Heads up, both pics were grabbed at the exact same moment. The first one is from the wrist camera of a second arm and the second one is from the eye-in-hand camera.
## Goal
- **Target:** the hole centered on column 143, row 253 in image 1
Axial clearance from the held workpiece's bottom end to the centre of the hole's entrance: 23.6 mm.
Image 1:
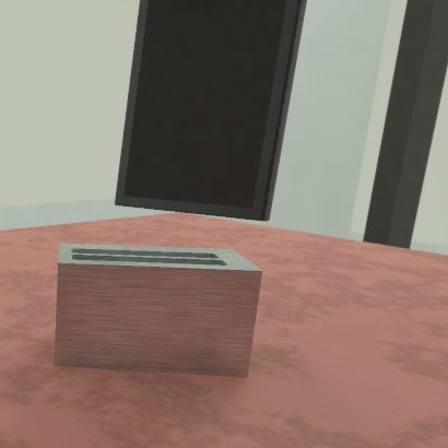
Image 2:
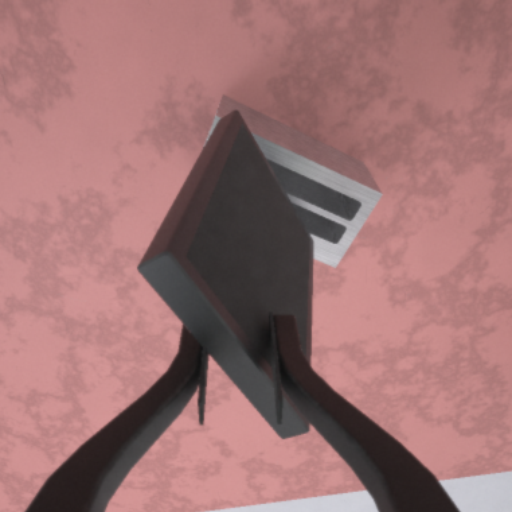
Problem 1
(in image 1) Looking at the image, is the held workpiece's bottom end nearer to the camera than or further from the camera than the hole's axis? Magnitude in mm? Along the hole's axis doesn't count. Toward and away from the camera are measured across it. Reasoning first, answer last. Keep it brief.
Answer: Image 1: leading end at (185,212), hole at (143,253)
Image 2: leading end at (269,186), hole at (282,210)
Let g be the gap along the axis, d the offset away from image 1's camera, and s the offset to the right in image 1
s ≈ 18.3 mm
In image 1 it looks 20.3 mm out along the axis: 0.98 g + 0.21 d - 0.01 s = 20.3
In image 2 it looks -4.6 mm across the axis (right is positive): -0.68 d - 0.74 s = -4.6
Solving: g = 23.7 mm, d = -13.2 mm
=> 13.2 mm nearer
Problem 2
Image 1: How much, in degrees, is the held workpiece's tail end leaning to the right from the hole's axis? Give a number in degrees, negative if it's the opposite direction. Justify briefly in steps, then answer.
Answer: Leading end at (185,212)
50 mm back along its center line: (202,102)
If it were straight, that would be at (197,100)
The difference has a component of 5.6 px to the right
At about 2.35 px/mm, that's 5.6 / 2.35 = 2.4 mm
Its tail end leans asin(2.4 / 50) = 3° that way, so its leading end points to the left
=> 3
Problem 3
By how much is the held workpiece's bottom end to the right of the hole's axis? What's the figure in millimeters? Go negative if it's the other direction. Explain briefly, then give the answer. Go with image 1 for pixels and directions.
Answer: Leading end at (185,212), hole at (143,253)
Gap along the axis ≈ 23.6 mm
Pushed straight in, it lands at (181,261)
Its miss has a component of 38.4 px to the right
Scale that way ≈ 2.1 px/mm
Offset = 38.4 / 2.1 = 18.3 mm
=> 18.3
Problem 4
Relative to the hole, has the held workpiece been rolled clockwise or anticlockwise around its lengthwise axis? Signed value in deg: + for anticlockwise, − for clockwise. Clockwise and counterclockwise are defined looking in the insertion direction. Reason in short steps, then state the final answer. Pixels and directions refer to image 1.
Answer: Across its leading end, its midline runs from (119,205) to (265,221)
Matched to the hole, that would run from (110,205) to (263,219)
So it's rolled about 34° clockwise
=> -34
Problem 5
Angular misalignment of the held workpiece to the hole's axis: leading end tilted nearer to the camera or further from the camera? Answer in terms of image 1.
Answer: Nearer
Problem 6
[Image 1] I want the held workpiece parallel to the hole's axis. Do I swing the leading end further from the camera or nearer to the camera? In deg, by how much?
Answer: 6 degrees further
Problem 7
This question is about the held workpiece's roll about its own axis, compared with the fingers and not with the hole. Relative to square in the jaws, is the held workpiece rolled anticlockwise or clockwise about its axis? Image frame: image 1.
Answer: Anticlockwise
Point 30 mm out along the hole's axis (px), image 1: (148,194)
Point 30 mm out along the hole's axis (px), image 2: (284,235)
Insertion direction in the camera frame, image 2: [0.03, -0.59, 0.81]
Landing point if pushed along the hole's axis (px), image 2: (268,169)
